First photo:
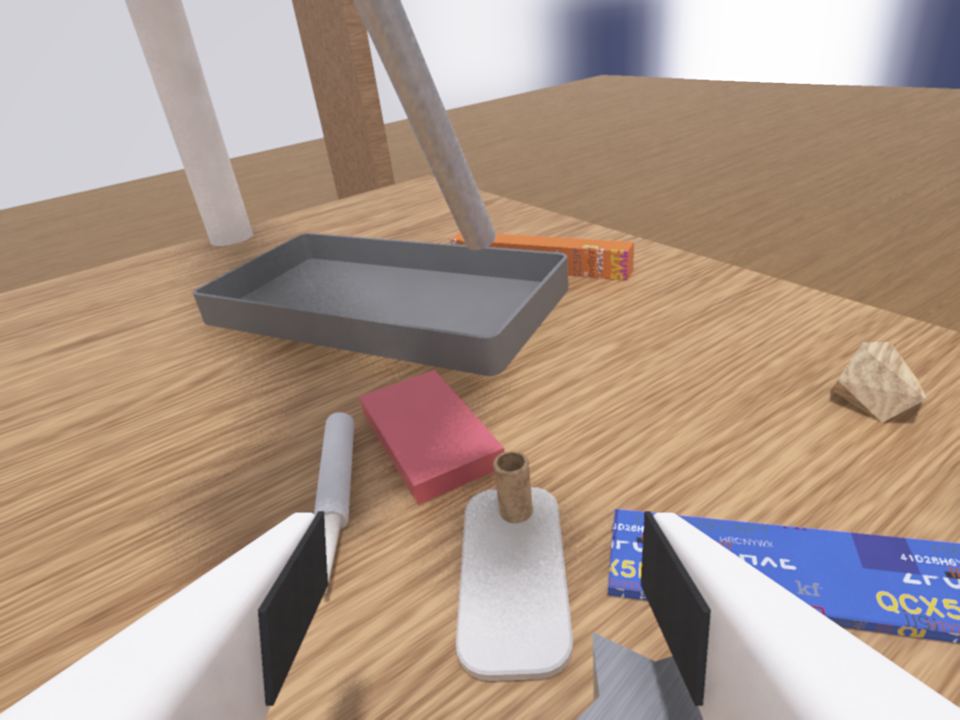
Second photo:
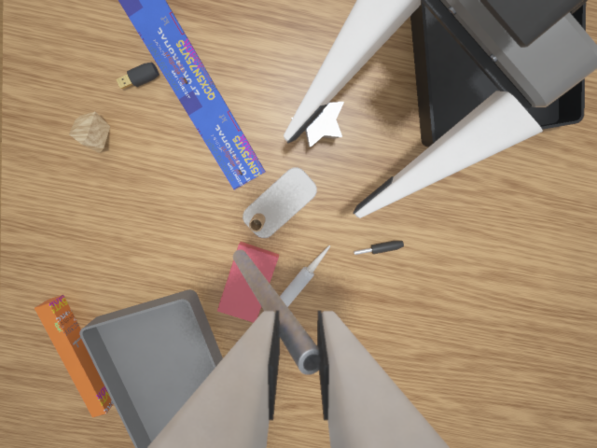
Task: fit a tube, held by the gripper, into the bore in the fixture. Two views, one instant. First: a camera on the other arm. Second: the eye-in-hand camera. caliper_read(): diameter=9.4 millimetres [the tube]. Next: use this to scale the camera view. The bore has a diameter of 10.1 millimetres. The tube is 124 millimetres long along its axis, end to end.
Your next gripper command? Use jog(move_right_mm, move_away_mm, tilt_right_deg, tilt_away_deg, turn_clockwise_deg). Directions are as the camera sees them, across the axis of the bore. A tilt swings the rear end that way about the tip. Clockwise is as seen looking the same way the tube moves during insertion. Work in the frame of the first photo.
jog(1.6, -2.4, 14, 15, 0)
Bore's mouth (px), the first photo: x=510, y=461
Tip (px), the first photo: x=481, y=239
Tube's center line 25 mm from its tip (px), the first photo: x=449, y=165
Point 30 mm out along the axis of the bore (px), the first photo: x=503, y=393
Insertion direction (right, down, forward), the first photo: [0.11, 0.85, 0.52]
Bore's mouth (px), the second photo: x=255, y=225
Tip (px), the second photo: x=239, y=256
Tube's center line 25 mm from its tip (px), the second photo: x=247, y=268
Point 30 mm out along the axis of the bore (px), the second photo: x=251, y=232
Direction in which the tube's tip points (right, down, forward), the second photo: [-0.35, -0.19, 0.92]
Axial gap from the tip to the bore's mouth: 83.5 mm
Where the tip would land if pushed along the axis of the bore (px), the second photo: x=255, y=228
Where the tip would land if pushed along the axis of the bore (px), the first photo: x=506, y=457

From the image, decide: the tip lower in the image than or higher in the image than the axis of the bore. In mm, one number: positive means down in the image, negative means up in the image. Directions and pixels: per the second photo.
2.8
